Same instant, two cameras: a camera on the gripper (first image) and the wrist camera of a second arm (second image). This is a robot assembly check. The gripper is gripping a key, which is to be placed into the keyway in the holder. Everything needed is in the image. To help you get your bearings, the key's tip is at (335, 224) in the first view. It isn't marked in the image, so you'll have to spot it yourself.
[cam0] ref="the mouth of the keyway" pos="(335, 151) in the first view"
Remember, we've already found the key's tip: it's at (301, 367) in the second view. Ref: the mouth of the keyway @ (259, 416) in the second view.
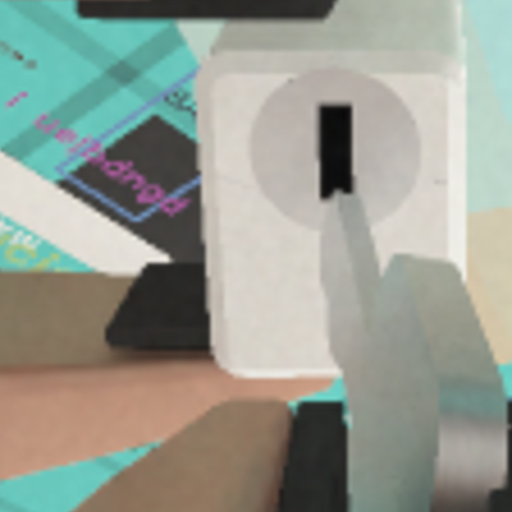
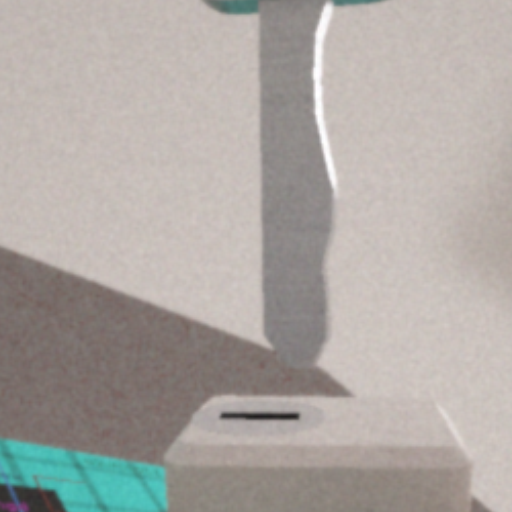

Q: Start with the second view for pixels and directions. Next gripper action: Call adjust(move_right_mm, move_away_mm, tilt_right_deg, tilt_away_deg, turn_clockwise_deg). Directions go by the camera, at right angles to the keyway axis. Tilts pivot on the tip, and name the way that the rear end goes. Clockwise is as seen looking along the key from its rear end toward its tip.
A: adjust(-4.1, 0.2, 0, -8, -13)
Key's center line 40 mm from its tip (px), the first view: (393, 499)
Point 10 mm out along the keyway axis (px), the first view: (326, 195)
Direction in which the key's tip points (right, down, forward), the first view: [-0.17, -0.34, 0.93]
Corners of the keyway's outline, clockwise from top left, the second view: (222, 412), (300, 413), (298, 420), (218, 419)
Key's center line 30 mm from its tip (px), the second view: (300, 20)
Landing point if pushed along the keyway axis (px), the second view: (302, 416)
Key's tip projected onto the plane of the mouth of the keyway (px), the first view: (339, 203)
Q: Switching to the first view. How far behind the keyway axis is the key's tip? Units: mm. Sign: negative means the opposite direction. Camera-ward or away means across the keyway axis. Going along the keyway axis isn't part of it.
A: +3.9
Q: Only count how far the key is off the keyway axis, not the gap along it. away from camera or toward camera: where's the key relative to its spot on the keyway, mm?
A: away from camera, 3.9 mm
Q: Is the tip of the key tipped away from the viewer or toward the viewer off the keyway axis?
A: Away
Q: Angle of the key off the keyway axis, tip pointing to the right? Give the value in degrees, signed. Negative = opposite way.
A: -7
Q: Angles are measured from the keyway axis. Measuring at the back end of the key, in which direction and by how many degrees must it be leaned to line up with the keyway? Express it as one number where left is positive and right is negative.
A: +7°
